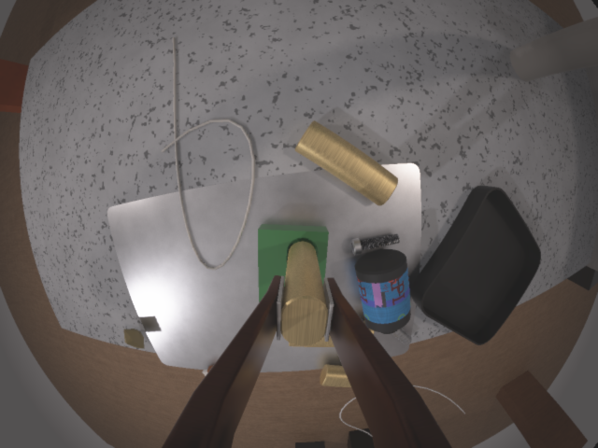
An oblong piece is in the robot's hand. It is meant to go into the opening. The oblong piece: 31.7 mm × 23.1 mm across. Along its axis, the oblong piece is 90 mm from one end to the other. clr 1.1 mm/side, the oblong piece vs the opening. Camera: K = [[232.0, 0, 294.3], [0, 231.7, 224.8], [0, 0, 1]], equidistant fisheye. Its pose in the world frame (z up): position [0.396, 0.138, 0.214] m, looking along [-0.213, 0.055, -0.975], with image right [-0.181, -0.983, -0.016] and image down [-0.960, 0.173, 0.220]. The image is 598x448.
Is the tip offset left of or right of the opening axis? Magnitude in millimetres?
left, 0.3 mm
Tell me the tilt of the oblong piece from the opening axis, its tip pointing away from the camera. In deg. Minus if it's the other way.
0
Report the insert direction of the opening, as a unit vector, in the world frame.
[0.00, 0.00, -1.00]
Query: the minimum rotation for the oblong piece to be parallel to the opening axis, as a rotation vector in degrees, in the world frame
[0, 0, 0]
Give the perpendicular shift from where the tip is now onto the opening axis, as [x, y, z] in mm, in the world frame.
[-0.9, -0.1, 0.0]
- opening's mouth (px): (302, 256)
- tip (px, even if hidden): (301, 258)
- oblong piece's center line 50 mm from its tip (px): (302, 286)
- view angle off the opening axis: 21°
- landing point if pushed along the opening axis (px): (301, 256)
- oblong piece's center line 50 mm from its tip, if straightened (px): (302, 286)
